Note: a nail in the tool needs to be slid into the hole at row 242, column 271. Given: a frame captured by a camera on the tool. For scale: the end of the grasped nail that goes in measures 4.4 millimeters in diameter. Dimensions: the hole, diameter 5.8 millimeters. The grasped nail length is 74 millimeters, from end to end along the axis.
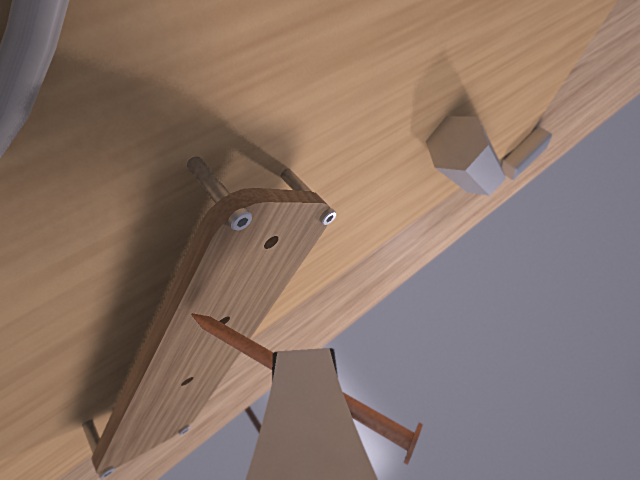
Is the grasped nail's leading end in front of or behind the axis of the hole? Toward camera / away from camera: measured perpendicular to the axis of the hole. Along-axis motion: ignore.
Behind
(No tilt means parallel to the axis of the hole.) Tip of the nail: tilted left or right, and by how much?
Left by 23°
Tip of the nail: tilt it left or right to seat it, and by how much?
Right by 23°
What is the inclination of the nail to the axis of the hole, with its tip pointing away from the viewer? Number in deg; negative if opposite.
8
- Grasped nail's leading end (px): (191, 314)
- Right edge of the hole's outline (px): (278, 237)
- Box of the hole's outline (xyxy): [264, 235, 278, 248]
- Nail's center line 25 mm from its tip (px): (253, 349)
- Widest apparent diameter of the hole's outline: 18 px
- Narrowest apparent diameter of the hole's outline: 8 px
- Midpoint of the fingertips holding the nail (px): (304, 363)
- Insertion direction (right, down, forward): [-0.61, -0.67, 0.42]
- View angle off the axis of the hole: 61°
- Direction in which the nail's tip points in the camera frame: [-0.85, -0.33, 0.41]
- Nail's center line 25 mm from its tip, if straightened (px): (232, 379)
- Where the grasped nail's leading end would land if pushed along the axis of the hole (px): (189, 309)
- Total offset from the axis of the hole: 34.0 mm
